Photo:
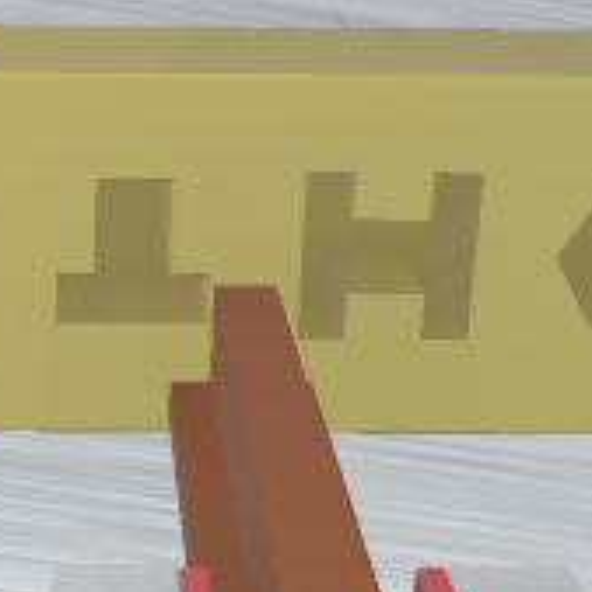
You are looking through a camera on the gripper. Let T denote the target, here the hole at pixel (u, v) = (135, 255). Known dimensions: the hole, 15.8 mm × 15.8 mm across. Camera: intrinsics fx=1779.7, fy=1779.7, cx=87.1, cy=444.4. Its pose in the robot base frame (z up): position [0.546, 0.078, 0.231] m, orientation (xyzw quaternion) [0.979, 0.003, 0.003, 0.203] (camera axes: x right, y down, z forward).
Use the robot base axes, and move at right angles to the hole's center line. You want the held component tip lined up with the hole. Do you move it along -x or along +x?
-x
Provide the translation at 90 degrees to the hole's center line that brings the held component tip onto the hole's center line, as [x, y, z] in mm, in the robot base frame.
[-10.6, 6.4, 0.0]
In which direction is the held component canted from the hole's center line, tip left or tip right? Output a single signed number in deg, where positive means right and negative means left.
0
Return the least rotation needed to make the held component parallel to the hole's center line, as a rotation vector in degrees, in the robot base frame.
[0, 0, 0]
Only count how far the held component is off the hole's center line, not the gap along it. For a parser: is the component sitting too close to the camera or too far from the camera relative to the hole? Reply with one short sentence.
It is too far from the camera.
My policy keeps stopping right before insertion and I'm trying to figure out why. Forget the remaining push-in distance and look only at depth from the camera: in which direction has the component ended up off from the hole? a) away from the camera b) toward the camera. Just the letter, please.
a
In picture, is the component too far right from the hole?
Yes
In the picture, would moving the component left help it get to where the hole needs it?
Yes
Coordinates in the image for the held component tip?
(242, 353)
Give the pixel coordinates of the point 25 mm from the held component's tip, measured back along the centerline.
(265, 452)
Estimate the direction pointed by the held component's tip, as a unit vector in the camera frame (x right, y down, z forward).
[0.00, -0.40, 0.92]
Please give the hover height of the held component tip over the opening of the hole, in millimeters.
12
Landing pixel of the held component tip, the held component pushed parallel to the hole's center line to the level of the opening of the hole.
(232, 313)
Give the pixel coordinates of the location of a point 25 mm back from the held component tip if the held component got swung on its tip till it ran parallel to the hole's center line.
(265, 452)
